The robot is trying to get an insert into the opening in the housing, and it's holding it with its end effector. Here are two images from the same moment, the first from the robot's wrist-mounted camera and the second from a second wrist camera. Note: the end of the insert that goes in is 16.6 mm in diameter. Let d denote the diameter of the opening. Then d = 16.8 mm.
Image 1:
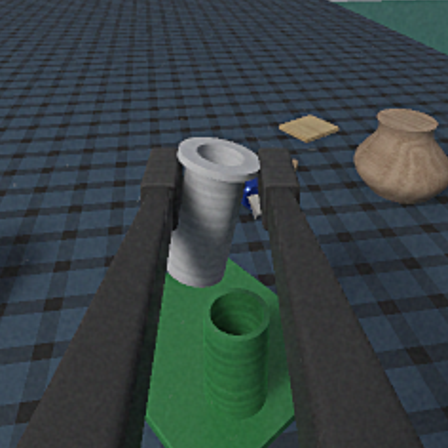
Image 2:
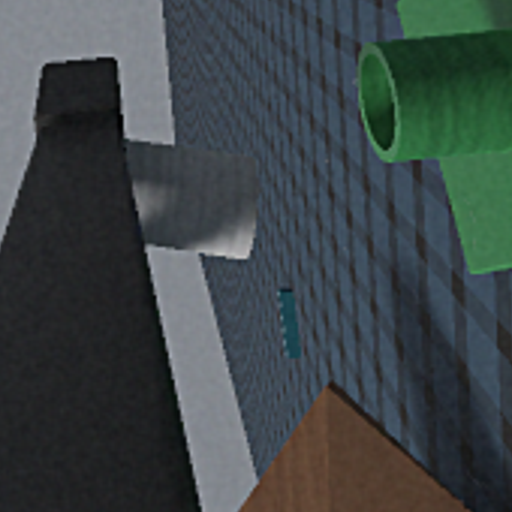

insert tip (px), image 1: x=195, y=266
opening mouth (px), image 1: x=236, y=312
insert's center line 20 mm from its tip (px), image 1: x=209, y=200
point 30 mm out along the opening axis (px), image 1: x=237, y=228
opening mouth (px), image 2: x=377, y=101
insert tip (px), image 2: x=248, y=207
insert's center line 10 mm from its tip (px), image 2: x=188, y=198
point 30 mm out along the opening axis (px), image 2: x=205, y=117
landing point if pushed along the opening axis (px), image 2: x=398, y=193
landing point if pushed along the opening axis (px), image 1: x=196, y=339
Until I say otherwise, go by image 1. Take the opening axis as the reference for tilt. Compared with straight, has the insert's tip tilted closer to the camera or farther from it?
Closer to the camera.
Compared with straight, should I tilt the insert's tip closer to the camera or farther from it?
Farther from the camera.
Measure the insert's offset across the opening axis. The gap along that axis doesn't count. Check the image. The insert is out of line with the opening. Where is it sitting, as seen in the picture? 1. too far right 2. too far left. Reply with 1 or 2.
2
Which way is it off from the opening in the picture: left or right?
Left
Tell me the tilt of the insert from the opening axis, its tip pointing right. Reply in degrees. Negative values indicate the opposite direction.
-12
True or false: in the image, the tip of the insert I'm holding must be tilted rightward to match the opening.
True
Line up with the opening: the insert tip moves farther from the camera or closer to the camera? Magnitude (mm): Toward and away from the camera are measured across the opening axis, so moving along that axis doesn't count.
10 mm farther
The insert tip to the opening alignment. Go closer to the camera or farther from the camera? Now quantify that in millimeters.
10 mm farther
